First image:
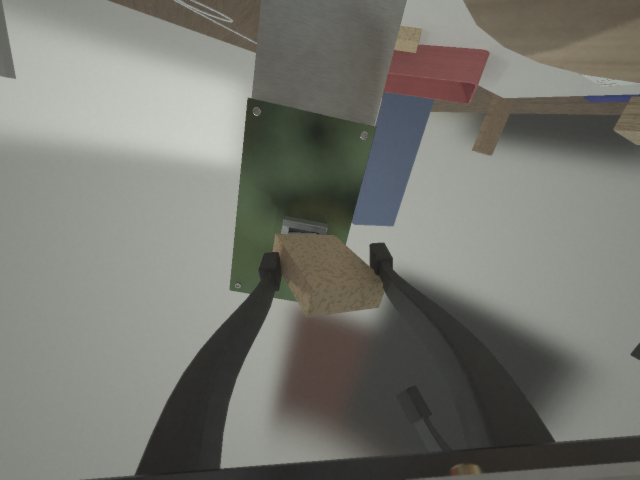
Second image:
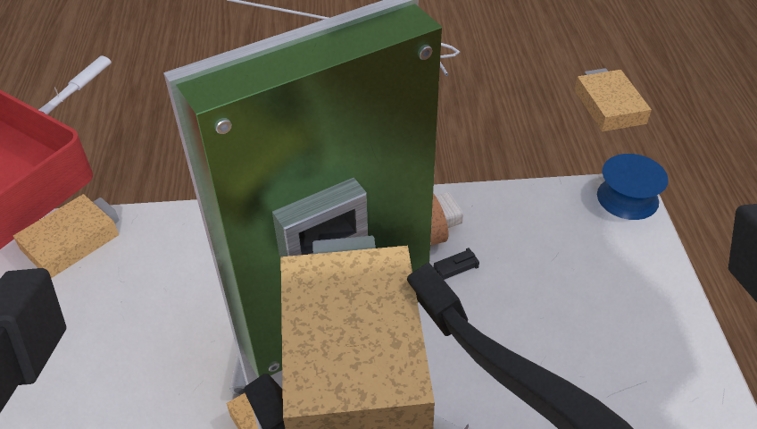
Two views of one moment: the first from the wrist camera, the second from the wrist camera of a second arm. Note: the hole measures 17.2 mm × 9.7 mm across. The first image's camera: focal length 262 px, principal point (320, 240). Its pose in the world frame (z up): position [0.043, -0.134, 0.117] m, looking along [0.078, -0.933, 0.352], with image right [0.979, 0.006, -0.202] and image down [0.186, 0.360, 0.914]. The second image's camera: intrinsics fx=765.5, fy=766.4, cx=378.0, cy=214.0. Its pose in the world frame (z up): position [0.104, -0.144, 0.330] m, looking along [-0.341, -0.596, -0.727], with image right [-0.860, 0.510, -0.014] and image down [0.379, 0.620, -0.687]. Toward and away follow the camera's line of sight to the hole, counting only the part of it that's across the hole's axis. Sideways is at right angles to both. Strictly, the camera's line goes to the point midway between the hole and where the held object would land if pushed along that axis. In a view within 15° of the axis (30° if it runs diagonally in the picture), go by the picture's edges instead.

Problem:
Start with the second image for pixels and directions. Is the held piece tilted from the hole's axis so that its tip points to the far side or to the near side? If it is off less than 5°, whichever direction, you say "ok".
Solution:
far side
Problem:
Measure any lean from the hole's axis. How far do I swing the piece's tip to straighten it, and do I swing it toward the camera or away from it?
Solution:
10°, toward the camera
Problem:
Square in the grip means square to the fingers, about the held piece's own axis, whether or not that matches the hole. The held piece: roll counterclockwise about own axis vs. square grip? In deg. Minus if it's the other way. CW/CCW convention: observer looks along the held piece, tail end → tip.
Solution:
-18
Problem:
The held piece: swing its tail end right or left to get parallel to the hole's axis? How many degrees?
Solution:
right, 23°
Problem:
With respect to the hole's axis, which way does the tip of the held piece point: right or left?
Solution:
right
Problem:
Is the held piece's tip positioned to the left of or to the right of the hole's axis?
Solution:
right
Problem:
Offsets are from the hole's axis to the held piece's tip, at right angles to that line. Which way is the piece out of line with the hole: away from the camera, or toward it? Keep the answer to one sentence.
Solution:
It is out of line away from the camera.
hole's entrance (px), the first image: (302, 238)
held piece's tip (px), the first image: (300, 240)
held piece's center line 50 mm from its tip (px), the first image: (344, 293)
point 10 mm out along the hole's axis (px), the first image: (301, 244)
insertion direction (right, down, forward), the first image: [-0.01, -0.36, 0.93]
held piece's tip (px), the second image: (344, 248)
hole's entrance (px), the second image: (328, 232)
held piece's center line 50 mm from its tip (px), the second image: (358, 409)
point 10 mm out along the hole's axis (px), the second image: (345, 256)
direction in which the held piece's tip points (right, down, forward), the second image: [-0.10, -0.71, 0.70]
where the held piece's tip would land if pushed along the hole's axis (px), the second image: (333, 233)
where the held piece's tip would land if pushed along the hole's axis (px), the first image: (300, 235)
